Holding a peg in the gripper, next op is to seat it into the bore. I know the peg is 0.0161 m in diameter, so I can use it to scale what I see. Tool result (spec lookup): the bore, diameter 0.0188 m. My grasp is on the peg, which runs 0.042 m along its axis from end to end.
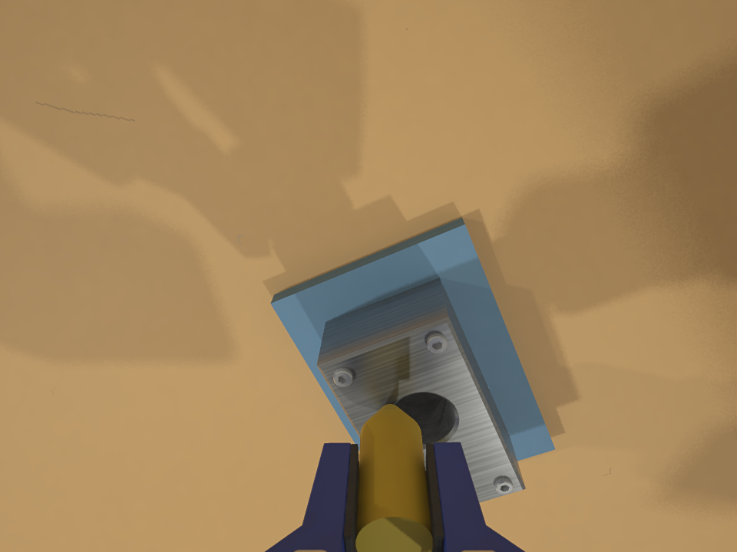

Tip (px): (390,411)
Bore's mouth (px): (422,421)
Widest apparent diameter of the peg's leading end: 19 px
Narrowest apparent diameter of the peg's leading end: 15 px
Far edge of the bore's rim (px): (423,446)
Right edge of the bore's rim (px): (455,419)
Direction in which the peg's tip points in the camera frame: [0.01, -0.42, 0.91]
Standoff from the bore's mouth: 1.4 mm
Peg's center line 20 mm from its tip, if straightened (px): (390,465)
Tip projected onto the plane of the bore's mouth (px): (389,408)
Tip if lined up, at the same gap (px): (423,424)

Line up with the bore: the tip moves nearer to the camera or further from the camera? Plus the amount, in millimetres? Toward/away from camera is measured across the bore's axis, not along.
5.1 mm further

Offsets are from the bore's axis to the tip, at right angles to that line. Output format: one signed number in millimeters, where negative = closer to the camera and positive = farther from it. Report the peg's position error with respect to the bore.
-5.1

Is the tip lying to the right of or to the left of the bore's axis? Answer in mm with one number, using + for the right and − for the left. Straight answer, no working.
-9.1

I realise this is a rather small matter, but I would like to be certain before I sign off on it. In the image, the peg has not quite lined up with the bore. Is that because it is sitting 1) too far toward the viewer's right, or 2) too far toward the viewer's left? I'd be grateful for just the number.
2

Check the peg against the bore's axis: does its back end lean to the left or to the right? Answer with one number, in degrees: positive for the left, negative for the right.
-1

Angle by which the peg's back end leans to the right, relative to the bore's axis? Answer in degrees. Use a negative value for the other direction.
1
